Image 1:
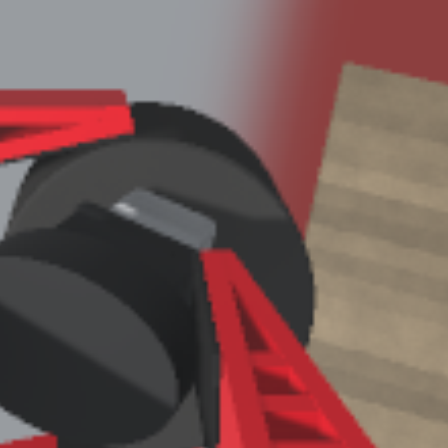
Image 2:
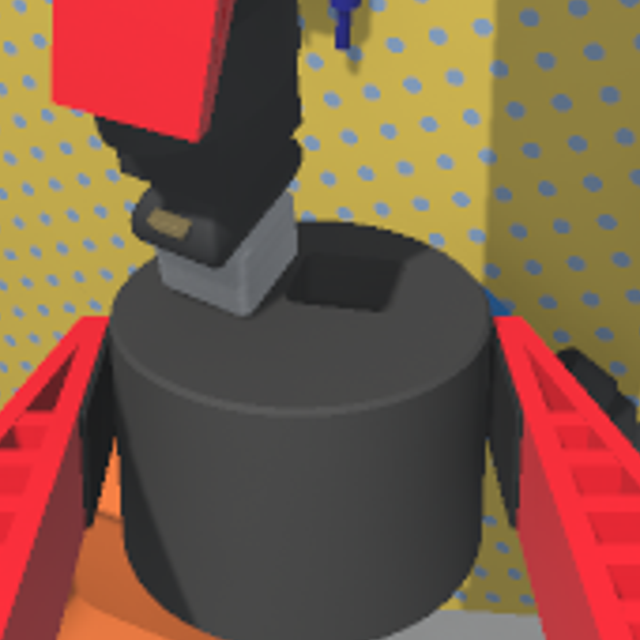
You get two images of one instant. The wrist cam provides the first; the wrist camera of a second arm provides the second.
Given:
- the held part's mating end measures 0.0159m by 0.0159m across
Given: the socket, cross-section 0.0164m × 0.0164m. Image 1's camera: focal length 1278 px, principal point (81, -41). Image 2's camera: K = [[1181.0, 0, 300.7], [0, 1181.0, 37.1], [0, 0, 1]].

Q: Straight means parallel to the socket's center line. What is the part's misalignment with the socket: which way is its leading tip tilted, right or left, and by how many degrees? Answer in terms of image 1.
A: Right, 19 degrees

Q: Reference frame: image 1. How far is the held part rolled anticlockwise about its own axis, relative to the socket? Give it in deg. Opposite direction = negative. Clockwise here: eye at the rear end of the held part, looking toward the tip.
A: -17

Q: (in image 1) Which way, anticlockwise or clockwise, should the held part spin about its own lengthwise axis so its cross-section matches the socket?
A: anticlockwise

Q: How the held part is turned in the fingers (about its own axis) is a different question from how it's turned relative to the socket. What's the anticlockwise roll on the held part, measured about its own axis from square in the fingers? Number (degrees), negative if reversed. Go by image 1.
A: -19

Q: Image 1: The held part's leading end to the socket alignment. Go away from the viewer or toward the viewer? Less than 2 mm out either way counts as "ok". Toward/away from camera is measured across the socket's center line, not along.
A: away

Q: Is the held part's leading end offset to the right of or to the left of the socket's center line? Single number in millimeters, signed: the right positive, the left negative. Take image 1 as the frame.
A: -2.7

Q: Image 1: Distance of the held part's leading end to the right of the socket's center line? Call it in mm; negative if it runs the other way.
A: -2.7
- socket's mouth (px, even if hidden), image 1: (193, 333)
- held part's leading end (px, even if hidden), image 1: (162, 244)
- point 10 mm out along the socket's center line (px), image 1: (197, 355)
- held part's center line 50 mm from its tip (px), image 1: (55, 347)
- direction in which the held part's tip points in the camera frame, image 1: [0.35, -0.07, 0.94]
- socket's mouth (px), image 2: (347, 281)
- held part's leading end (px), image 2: (231, 266)
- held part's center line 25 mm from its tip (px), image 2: (212, 140)
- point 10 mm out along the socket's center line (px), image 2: (347, 221)
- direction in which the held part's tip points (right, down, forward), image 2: [0.07, 0.81, 0.58]
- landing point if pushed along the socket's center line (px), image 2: (231, 287)
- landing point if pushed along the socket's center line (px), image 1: (162, 238)

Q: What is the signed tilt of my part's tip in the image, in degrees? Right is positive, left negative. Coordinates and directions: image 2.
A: 4°
